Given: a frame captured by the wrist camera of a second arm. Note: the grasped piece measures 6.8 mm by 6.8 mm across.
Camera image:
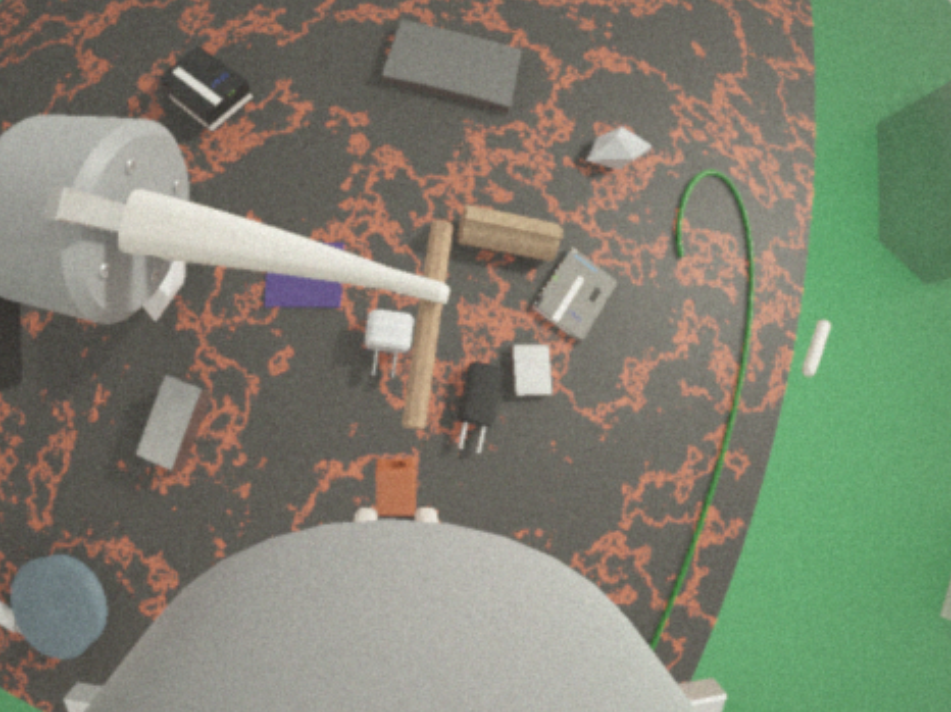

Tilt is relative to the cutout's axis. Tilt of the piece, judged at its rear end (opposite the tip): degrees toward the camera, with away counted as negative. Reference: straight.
-20.8°
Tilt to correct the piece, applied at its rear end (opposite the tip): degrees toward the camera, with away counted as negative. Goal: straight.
20.8°
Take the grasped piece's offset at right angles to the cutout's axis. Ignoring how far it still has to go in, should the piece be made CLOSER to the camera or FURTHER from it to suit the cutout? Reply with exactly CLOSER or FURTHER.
FURTHER
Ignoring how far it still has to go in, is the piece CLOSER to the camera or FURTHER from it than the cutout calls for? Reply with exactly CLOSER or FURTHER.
CLOSER
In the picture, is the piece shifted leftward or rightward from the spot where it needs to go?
It's shifted rightward.
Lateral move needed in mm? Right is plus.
-5.6 mm
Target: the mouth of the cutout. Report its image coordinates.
(395, 464)
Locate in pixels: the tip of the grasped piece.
(413, 427)
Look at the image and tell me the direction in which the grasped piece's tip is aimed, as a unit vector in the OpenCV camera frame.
[-0.14, 0.99, -0.04]
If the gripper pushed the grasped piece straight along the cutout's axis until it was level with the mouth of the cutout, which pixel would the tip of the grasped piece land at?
(413, 472)
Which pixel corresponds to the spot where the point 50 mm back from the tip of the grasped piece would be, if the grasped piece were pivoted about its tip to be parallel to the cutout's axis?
(413, 260)
